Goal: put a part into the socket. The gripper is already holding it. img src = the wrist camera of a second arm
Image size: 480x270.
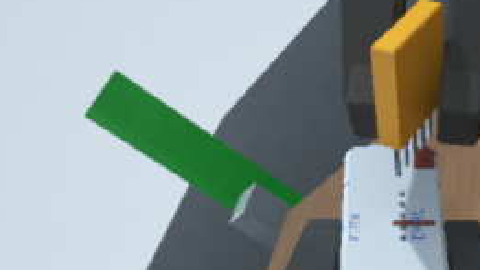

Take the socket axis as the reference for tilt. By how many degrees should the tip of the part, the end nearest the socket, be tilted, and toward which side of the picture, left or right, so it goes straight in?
3.9° to the left

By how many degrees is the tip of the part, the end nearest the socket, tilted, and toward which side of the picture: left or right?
3.9° to the right

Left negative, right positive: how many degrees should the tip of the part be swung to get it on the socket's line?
-3.9°

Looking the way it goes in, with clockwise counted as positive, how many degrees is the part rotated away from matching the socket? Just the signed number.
+30.3

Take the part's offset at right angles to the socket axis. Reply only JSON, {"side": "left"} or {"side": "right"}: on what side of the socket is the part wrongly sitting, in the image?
{"side": "right"}

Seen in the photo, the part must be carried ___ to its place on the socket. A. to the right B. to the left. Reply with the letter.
B

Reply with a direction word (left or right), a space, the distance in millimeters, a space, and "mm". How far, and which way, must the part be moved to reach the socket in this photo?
left 1 mm

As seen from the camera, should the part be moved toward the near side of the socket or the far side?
near

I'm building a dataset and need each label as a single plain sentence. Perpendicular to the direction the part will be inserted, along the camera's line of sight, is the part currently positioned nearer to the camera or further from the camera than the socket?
It is positioned further from the camera.

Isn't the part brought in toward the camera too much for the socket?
No

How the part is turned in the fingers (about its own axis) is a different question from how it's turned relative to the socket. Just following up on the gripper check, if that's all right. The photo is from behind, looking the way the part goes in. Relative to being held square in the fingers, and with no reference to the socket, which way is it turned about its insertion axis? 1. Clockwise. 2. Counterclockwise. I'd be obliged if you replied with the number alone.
1

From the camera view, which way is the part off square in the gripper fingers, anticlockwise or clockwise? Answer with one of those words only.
clockwise

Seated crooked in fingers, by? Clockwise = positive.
+22.5°
